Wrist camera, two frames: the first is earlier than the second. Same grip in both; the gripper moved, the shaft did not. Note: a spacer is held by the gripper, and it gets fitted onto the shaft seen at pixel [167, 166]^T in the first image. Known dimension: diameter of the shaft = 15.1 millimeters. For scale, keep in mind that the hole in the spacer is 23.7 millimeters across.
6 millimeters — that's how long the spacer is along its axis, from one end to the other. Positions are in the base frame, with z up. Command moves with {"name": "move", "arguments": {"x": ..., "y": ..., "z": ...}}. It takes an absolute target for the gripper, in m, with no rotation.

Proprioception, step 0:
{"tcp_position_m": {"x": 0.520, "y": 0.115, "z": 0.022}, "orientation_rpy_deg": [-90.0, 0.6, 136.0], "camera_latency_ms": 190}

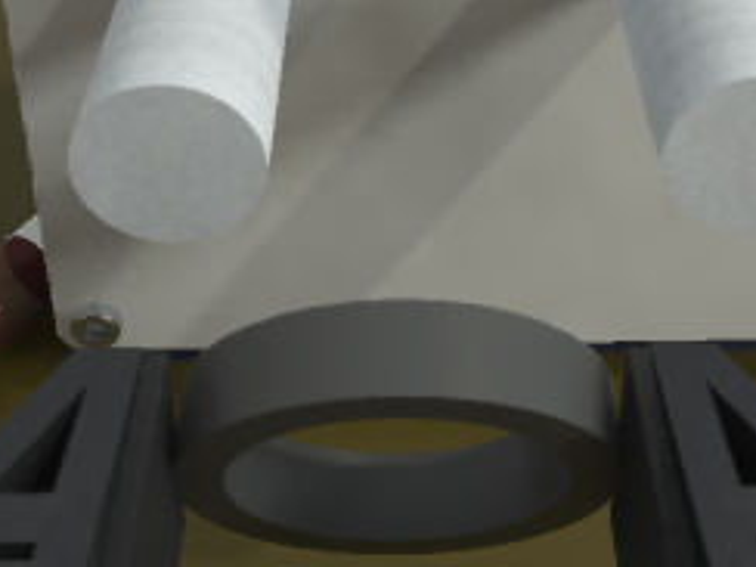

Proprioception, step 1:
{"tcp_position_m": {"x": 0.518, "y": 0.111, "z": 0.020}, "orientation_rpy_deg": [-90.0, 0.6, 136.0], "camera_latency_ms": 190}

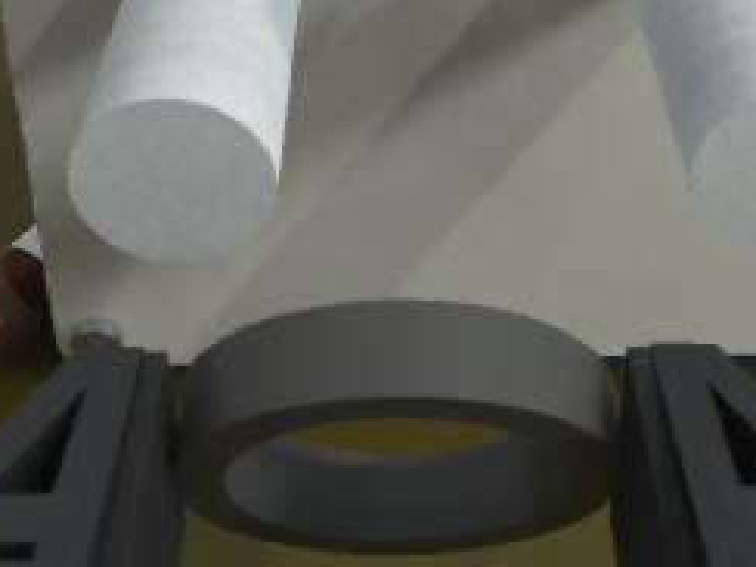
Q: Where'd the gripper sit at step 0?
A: {"x": 0.520, "y": 0.115, "z": 0.022}

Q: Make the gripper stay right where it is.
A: {"name": "move", "arguments": {"x": 0.518, "y": 0.111, "z": 0.020}}

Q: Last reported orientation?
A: [-90.0, 0.6, 136.0]
